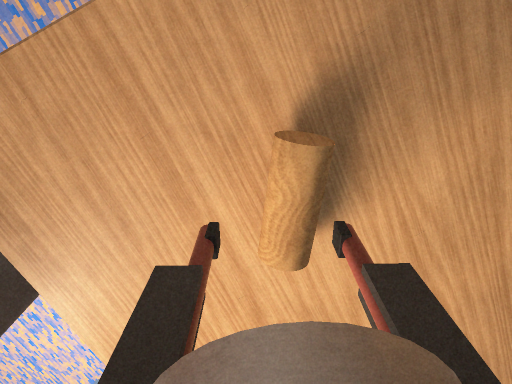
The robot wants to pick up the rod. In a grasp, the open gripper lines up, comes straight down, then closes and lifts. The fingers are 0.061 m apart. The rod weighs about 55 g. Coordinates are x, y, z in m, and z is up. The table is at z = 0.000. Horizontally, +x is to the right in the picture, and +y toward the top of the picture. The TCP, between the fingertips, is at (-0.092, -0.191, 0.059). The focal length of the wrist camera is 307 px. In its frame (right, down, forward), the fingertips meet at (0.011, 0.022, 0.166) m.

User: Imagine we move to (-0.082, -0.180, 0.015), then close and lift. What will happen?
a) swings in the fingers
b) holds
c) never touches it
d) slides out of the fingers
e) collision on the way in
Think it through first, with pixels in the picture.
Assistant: Open fingertips: (242, 184) and (334, 183)
Their height above the table: 0.015 m
Way in: clear.
The fingers overlap it by 0.022 m from their tips.
Width at the pads: 0.037 m
Once gripped, the pads press on it head-on.
Weight: about 55 g
Center of mass: (293, 201), 0.011 m horizontally from the middle of where it's gripped
The pads can hold that.
Answer: b

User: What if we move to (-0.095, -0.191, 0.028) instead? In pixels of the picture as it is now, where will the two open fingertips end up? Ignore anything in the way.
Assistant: (220, 208) and (316, 207)

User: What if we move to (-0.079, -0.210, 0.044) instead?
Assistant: (245, 248) and (345, 247)

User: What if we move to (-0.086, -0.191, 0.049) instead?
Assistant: (232, 224) and (339, 223)

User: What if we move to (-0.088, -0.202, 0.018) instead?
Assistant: (233, 217) and (322, 216)
